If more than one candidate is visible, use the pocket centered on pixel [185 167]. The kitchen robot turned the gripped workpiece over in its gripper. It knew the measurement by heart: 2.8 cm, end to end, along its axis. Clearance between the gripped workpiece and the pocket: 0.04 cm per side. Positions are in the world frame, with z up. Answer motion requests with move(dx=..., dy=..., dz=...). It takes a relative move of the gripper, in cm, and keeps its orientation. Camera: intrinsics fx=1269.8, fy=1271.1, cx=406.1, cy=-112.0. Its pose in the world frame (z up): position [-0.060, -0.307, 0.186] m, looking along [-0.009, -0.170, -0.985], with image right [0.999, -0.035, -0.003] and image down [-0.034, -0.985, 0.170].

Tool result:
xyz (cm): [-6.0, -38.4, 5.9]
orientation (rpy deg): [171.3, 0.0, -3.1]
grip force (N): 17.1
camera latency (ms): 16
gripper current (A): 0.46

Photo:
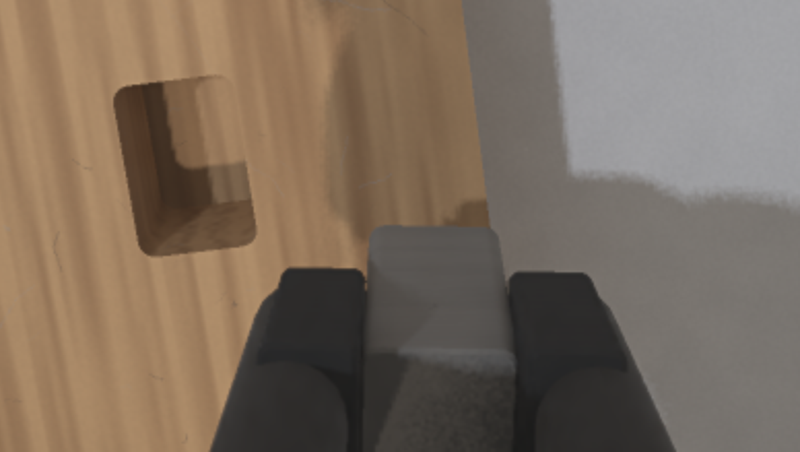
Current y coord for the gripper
-38.4
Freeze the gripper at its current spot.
move(dx=0.0, dy=0.0, dz=0.0)
